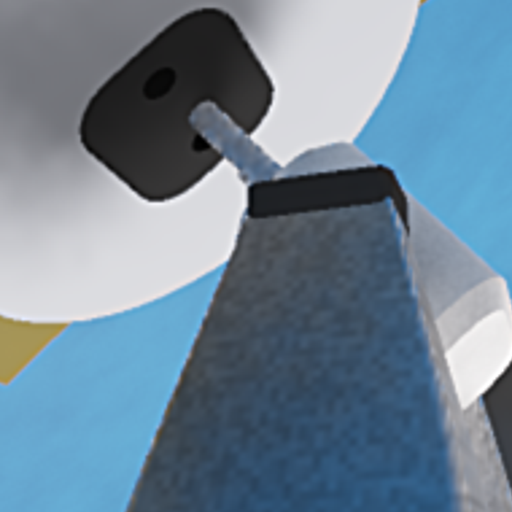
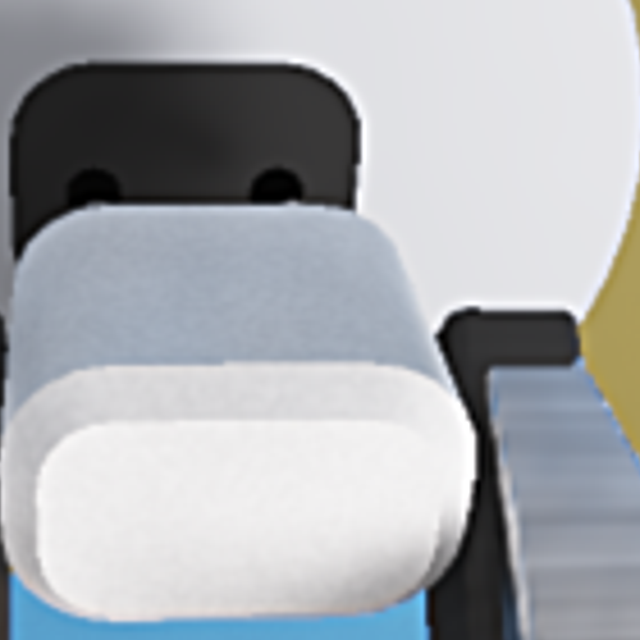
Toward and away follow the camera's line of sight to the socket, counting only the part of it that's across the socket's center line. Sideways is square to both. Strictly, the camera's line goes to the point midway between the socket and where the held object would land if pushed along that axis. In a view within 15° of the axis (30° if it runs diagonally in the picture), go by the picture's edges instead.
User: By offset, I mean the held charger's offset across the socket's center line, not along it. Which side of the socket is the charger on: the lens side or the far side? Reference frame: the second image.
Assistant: the lens side
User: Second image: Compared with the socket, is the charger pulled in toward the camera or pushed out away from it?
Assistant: Pulled in
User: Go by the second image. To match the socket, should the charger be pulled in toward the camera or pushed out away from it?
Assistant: Pushed out
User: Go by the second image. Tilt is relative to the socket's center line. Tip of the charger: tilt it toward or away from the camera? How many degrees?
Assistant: Toward, 2°
